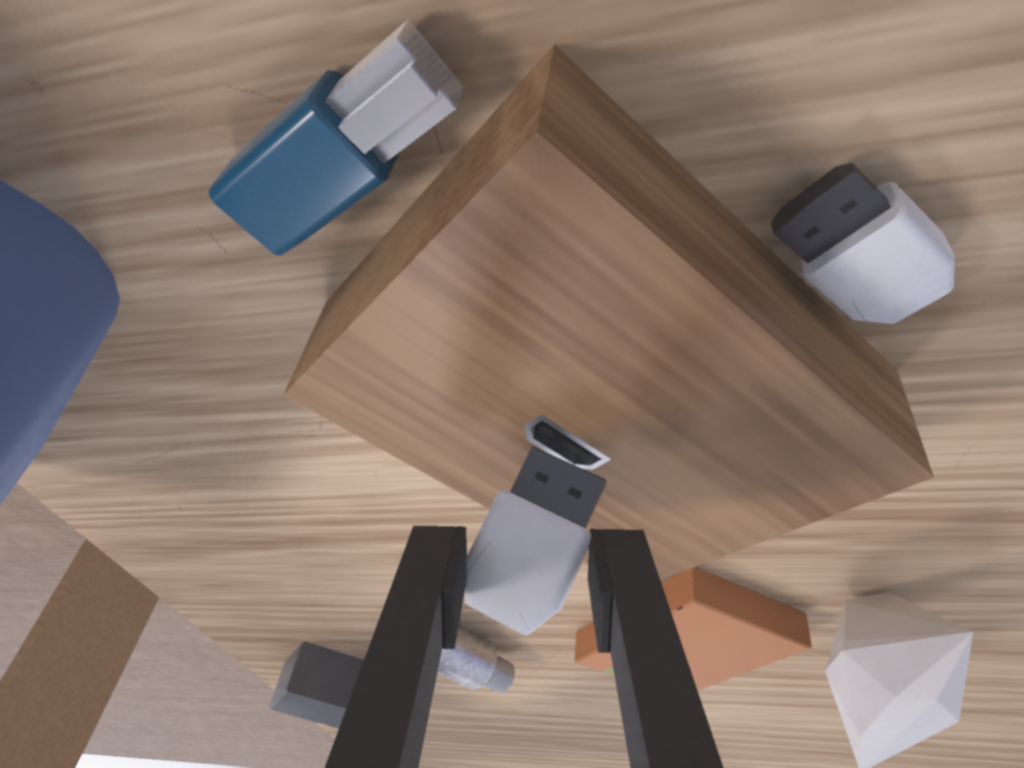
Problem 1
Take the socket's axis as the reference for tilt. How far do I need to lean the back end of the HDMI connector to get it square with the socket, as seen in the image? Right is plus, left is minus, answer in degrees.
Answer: 20°
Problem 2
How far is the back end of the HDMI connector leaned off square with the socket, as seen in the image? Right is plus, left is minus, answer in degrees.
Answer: -20°
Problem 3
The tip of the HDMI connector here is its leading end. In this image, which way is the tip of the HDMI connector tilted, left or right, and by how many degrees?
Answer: Right, 20 degrees
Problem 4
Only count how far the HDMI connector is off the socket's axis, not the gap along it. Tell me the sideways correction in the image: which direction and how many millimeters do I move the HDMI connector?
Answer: Left, 1.4 mm
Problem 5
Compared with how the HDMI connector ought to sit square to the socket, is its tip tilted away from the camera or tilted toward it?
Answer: Toward it
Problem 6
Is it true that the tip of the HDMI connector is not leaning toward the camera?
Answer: No
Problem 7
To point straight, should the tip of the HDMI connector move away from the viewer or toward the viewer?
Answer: away
